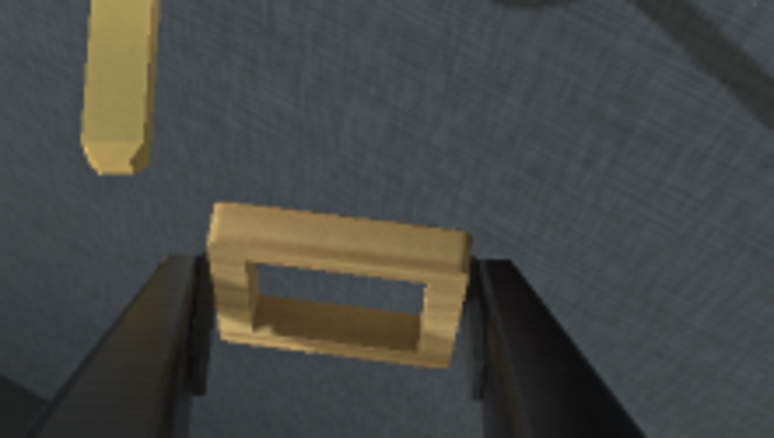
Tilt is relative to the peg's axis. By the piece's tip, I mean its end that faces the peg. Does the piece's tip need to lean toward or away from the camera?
It needs to lean toward the camera.
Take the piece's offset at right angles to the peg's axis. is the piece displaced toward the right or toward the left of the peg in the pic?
toward the right
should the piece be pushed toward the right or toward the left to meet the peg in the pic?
toward the left
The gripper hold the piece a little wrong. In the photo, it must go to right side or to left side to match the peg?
Left side
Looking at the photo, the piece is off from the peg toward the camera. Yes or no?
Yes
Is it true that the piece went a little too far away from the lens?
No
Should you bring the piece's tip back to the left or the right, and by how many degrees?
The left, 7°
